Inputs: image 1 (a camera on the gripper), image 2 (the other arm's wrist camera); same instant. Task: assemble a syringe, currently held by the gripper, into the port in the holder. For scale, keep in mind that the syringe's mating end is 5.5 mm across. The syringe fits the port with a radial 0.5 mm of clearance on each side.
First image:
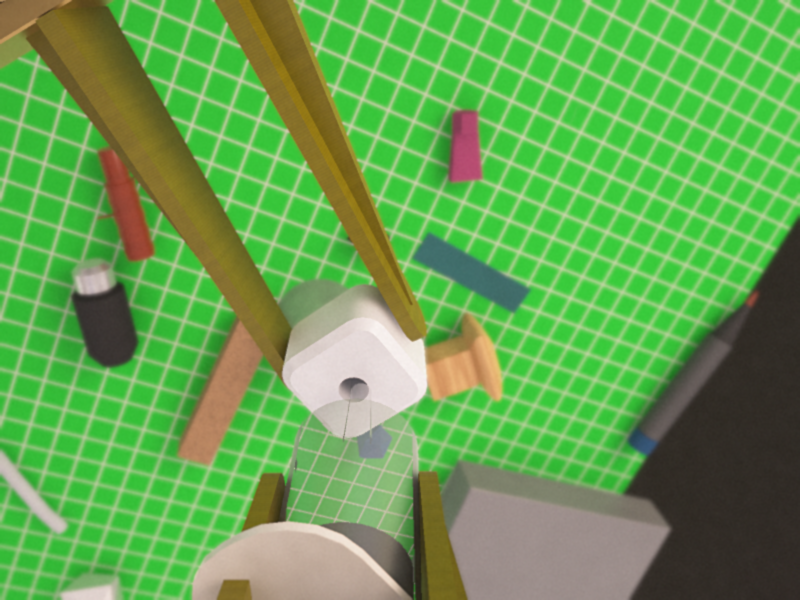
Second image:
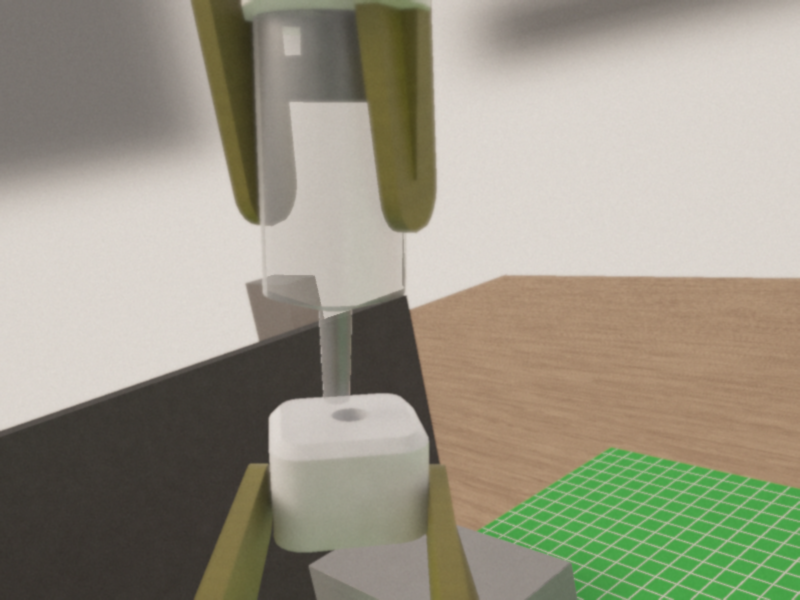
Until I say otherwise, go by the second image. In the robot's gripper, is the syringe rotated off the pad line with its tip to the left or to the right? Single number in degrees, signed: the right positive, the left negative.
-1.2
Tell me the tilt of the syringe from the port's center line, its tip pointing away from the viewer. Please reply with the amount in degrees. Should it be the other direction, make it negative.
0.6
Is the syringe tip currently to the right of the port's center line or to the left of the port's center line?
Left
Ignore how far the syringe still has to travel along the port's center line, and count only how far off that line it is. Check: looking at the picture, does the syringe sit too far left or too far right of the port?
Too far left
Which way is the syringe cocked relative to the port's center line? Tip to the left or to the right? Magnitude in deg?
Left, 0.9 degrees
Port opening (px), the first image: (353, 390)
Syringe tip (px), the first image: (361, 392)
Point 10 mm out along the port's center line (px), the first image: (351, 417)
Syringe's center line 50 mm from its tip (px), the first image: (345, 576)
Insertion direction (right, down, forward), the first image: [-0.01, -0.48, 0.88]
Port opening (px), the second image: (350, 414)
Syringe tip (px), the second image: (336, 400)
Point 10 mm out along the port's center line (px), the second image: (348, 359)
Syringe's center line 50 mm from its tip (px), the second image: (332, 96)
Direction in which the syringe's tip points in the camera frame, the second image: [0.00, 0.97, 0.23]
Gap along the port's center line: 3 mm
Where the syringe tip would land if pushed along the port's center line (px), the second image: (337, 416)
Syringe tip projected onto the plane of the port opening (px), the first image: (361, 384)
